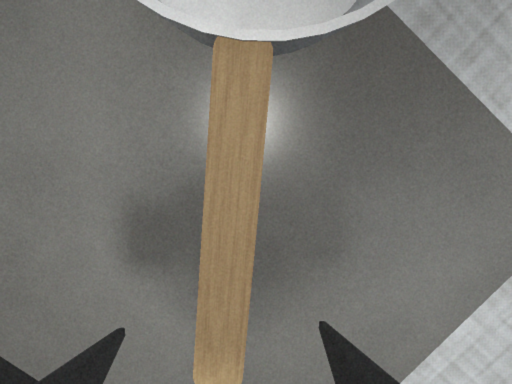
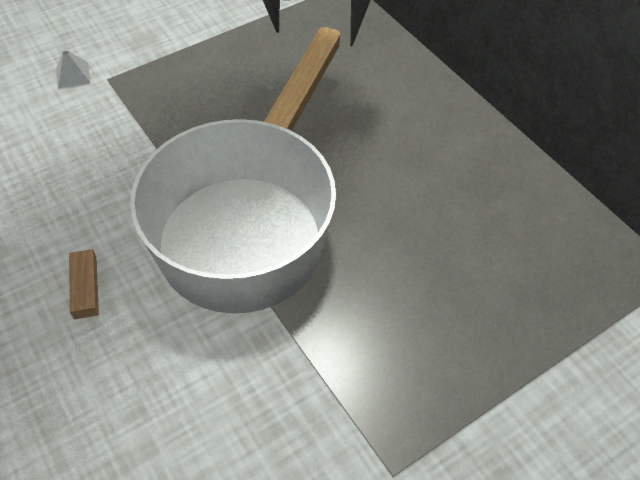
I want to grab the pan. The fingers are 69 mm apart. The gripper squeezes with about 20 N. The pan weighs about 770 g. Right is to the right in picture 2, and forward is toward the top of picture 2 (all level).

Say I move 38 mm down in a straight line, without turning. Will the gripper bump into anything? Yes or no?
No
